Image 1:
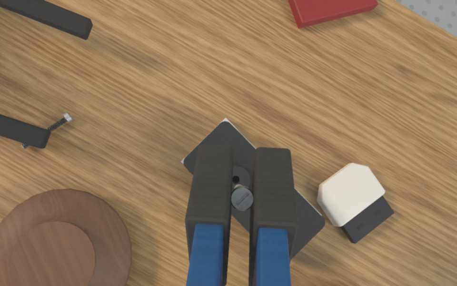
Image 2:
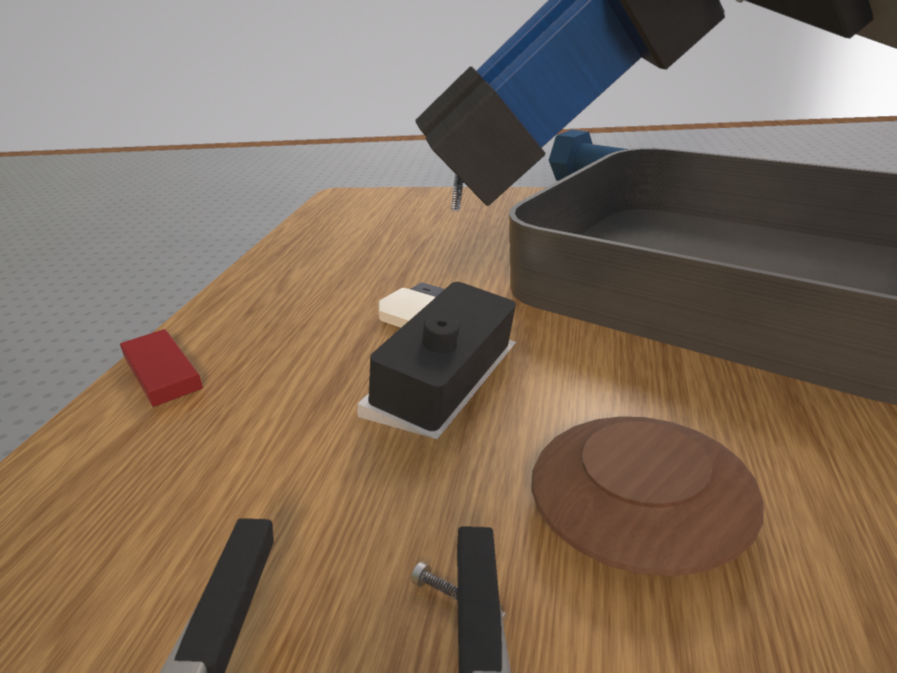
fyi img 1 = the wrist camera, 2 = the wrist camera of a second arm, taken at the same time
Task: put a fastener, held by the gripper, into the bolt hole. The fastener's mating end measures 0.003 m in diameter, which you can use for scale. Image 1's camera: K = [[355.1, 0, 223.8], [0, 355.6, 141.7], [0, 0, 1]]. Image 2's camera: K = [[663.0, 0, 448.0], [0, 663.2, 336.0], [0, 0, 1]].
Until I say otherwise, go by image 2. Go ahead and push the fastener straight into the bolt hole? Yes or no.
Yes. It's lined up and straight, so push it straight in.
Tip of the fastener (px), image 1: (238, 189)
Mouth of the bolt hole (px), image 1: (235, 179)
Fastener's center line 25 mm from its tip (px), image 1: (242, 198)
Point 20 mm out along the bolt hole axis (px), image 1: (237, 183)
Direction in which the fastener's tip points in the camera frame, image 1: [0.01, 0.04, 1.00]
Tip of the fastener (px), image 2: (455, 209)
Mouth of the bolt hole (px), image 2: (441, 323)
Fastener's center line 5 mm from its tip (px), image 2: (457, 194)
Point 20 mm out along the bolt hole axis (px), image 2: (447, 272)
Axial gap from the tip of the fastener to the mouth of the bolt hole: 42 mm
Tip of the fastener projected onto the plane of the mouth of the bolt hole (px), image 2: (442, 323)
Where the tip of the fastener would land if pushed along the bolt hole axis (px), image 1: (235, 179)
